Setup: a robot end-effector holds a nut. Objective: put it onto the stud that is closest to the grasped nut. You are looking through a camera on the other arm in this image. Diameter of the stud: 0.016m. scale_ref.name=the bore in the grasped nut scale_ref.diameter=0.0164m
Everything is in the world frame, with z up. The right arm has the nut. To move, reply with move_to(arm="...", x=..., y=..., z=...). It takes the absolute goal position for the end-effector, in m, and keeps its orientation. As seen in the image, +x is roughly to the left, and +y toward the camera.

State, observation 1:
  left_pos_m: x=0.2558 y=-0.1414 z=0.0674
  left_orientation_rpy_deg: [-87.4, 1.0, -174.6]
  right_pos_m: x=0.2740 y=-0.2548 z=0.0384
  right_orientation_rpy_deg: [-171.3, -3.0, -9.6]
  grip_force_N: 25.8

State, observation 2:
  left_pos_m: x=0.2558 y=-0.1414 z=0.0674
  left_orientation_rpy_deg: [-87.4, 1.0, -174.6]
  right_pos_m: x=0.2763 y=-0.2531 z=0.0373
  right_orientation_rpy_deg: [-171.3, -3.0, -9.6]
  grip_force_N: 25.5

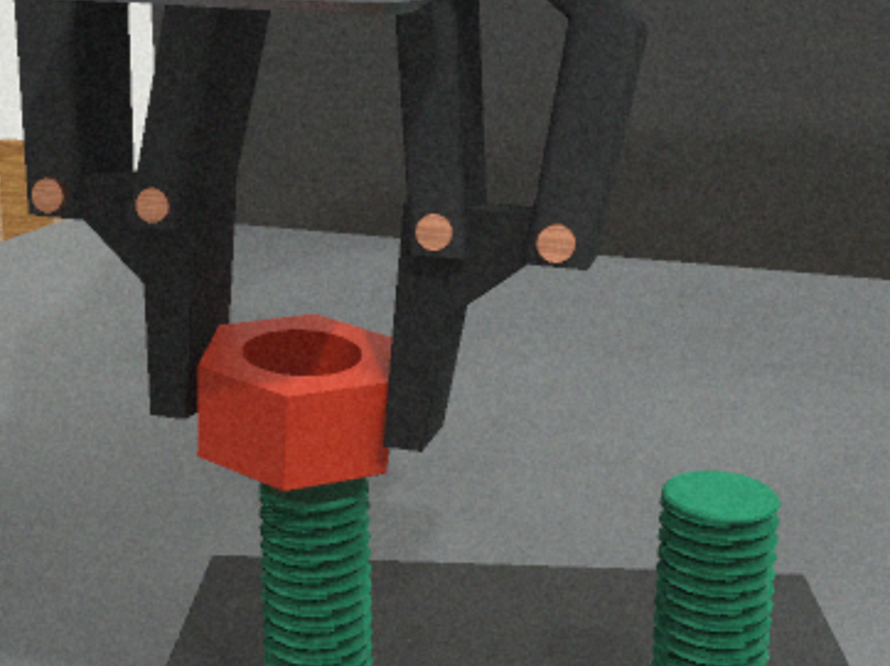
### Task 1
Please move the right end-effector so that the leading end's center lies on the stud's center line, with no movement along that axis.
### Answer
move_to(arm="right", x=0.2742, y=-0.2526, z=0.0373)

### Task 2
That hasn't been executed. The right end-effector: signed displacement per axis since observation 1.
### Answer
x=0.0023 y=0.0017 z=-0.0011

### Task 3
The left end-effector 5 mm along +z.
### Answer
move_to(arm="left", x=0.2558, y=-0.1414, z=0.0724)
